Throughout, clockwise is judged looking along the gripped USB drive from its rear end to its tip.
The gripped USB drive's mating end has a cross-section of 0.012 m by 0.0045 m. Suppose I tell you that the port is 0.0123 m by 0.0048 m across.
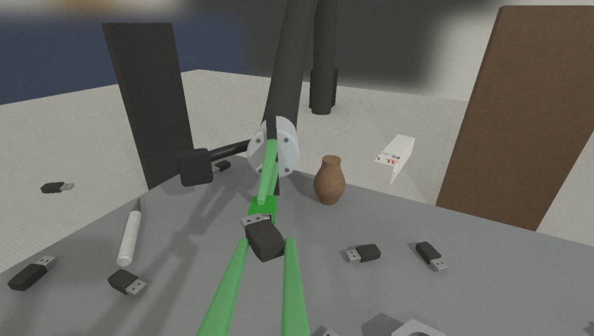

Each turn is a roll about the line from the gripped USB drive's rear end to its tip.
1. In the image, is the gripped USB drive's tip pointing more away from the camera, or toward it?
Away
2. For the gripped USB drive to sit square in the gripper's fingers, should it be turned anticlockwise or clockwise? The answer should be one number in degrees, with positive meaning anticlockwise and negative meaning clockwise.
0.6
